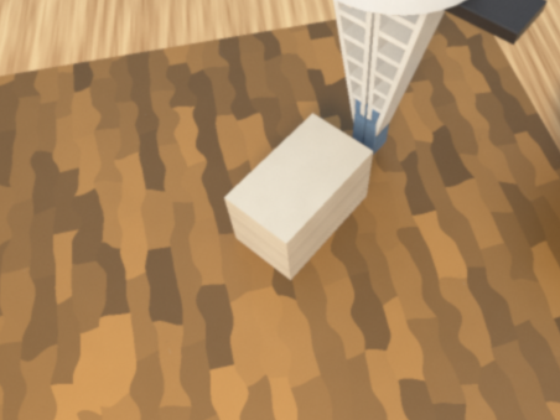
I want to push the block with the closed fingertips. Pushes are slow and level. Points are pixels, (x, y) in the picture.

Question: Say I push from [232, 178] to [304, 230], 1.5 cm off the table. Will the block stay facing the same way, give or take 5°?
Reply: No.
